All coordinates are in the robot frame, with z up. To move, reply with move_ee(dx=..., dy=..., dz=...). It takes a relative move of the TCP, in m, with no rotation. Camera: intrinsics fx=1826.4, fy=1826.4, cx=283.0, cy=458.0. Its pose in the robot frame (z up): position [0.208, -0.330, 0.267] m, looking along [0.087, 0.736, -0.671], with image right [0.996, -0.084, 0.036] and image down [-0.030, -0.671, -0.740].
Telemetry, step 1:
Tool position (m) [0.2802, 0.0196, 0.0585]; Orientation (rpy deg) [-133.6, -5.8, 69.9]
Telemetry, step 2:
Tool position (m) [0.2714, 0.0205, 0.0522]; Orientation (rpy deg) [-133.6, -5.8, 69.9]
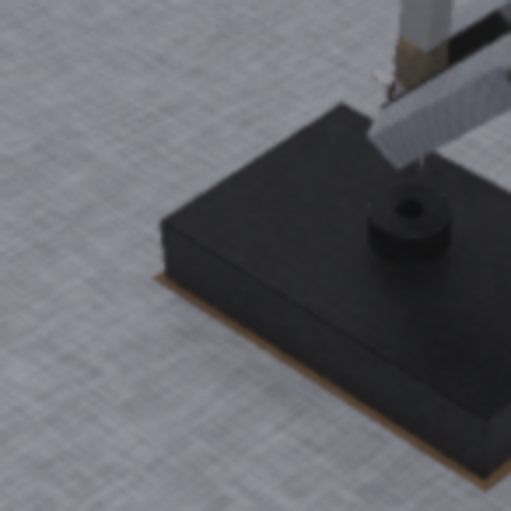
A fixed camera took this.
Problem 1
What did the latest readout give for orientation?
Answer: [-133.6, -5.8, 69.9]
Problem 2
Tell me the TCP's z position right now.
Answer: 0.0522 m
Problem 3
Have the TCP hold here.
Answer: move_ee(dx=0.0000, dy=0.0000, dz=0.0000)
